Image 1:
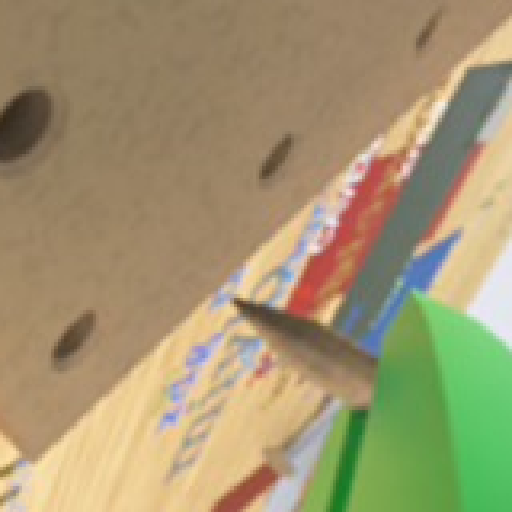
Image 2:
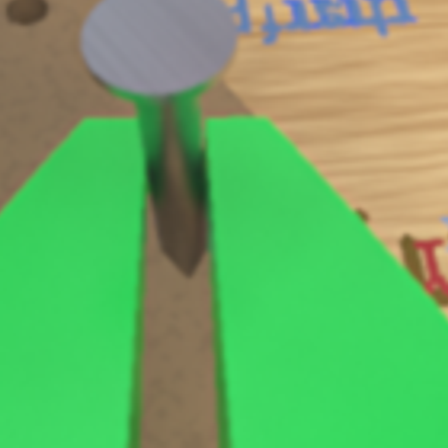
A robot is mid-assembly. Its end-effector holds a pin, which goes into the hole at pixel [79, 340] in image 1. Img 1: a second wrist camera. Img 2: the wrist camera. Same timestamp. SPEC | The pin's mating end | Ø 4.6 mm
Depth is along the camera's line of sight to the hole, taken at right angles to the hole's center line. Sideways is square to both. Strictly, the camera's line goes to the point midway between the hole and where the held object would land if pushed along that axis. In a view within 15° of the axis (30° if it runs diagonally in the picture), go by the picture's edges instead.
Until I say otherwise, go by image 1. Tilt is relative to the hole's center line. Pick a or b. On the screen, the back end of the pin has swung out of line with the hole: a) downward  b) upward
b

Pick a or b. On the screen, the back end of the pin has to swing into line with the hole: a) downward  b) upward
a
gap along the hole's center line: 9.9 mm

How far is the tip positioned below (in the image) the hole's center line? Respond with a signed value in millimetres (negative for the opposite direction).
-11.1

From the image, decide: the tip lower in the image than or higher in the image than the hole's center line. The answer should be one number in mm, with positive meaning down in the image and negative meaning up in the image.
-11.1
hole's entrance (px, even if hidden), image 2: [299, 343]

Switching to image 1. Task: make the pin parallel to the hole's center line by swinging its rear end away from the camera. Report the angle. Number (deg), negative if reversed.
-0.7
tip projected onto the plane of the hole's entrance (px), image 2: [188, 314]
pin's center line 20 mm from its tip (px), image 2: [173, 151]
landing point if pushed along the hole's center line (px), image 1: [147, 231]
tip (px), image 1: [232, 299]
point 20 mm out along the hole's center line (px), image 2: [327, 260]
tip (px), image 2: [188, 275]
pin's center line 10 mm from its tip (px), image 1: [334, 363]
